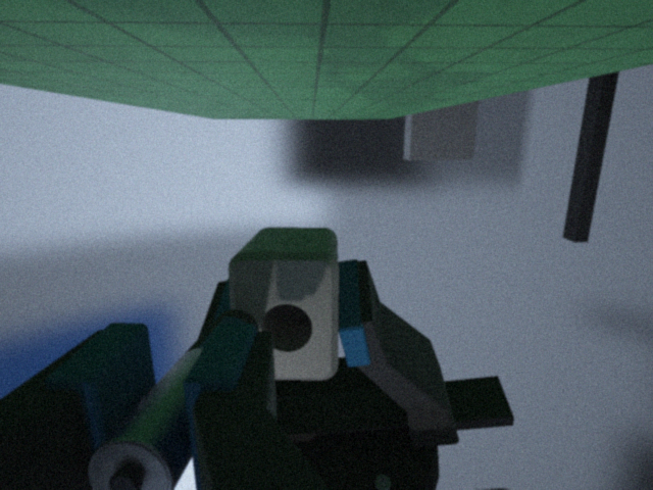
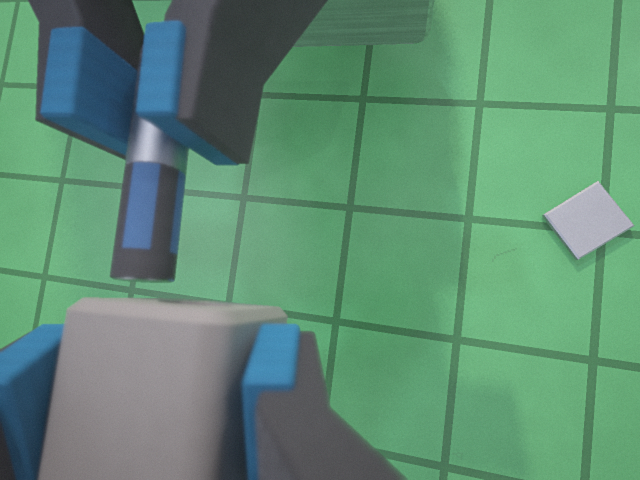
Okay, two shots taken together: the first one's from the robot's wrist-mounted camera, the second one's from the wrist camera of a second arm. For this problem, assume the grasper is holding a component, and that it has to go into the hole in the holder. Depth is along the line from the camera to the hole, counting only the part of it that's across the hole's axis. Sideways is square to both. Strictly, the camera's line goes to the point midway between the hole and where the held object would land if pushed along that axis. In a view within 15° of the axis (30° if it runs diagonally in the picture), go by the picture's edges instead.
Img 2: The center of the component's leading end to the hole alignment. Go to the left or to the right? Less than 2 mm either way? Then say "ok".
Right
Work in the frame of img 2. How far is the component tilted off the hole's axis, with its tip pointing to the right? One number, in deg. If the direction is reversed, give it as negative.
1
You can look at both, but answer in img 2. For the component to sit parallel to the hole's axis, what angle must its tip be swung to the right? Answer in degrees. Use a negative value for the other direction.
-1
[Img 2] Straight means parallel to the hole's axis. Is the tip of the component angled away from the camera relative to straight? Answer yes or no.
no
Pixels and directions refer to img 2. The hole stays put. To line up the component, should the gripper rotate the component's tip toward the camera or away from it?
Rotate the tip 3° away from the camera.
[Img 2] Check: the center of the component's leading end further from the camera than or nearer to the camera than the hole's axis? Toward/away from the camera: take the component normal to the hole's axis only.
Further
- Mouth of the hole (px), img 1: [286, 328]
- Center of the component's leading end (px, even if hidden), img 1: [237, 330]
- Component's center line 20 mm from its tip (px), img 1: [204, 375]
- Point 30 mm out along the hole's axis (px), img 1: [264, 408]
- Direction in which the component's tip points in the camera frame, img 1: [0.07, -0.19, 0.98]
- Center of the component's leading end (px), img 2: [143, 280]
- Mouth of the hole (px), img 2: [195, 303]
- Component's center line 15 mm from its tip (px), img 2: [152, 198]
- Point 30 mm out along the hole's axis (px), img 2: [216, 133]
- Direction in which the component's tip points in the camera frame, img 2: [-0.04, 0.98, -0.18]
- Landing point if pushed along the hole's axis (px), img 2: [140, 298]
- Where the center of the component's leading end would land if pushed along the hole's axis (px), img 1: [240, 324]
